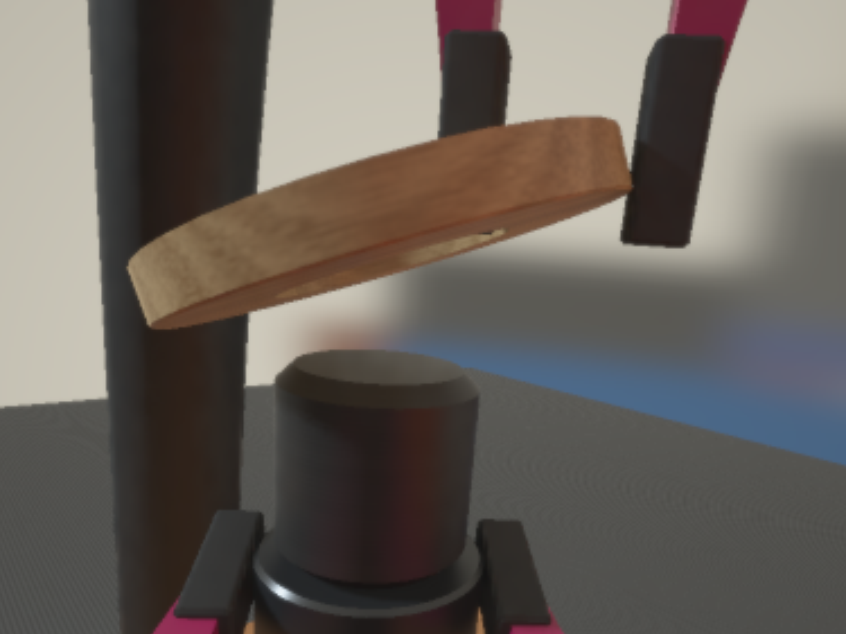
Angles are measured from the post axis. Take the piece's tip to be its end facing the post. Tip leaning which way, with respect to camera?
Toward the camera.
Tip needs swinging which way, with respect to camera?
Away from the camera.
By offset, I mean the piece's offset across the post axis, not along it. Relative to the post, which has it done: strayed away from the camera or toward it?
away
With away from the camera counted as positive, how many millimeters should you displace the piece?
-3 mm
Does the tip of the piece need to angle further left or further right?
Further left
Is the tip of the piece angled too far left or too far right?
Too far right
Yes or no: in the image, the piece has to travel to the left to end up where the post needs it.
Yes
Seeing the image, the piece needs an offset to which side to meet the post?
The left
